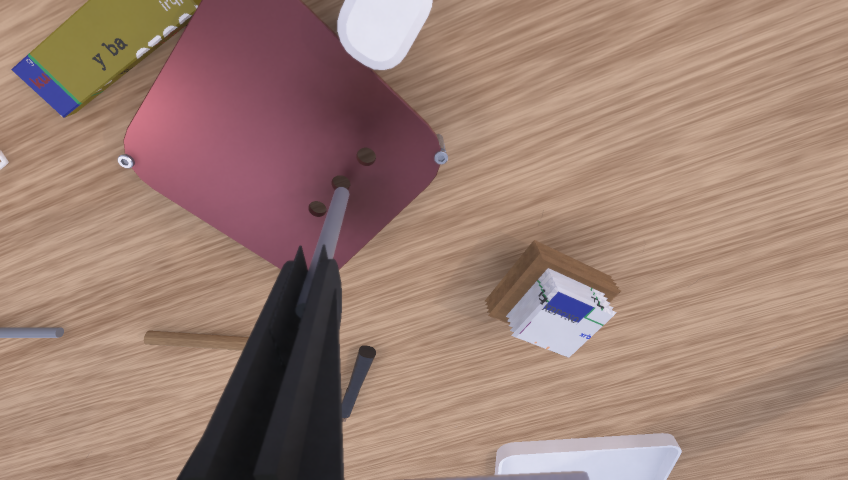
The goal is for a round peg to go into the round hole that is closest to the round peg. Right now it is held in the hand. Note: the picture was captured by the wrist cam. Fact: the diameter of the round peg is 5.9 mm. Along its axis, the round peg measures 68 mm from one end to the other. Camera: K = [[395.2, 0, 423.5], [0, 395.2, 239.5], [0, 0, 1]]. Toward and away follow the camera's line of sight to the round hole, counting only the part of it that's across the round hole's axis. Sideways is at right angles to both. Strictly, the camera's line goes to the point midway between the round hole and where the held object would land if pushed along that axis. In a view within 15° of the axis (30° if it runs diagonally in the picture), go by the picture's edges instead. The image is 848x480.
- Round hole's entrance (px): [340, 183]
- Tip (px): [341, 193]
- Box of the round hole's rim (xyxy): [331, 175, 350, 192]
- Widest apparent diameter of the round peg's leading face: 15 px
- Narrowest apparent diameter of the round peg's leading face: 13 px
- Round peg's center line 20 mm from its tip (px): [334, 218]
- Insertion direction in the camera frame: [-0.03, -0.55, 0.84]
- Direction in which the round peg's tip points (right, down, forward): [-0.04, -0.54, 0.84]
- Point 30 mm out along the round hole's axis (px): [328, 220]
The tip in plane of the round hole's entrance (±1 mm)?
No
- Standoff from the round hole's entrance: 0.0091 m
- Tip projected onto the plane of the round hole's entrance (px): [344, 183]
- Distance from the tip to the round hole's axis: 0.0017 m
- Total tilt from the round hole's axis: 1°
